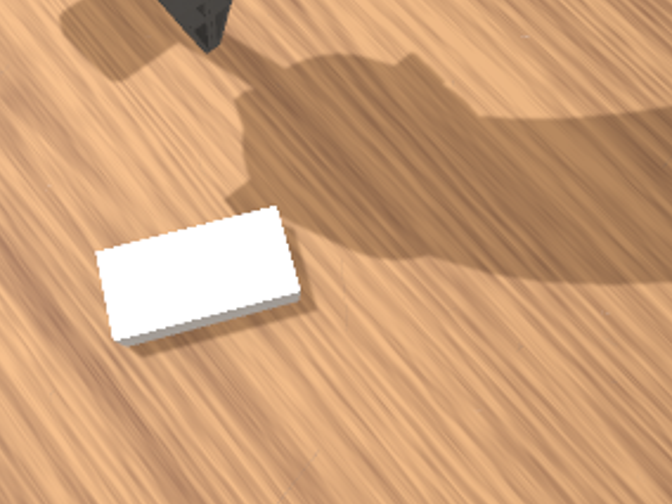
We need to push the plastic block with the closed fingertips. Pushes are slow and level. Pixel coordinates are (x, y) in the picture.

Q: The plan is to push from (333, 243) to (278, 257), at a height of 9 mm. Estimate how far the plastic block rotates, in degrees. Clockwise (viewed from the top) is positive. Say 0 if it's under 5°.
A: 0

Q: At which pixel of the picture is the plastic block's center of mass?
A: (200, 277)

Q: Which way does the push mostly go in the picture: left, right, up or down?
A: left
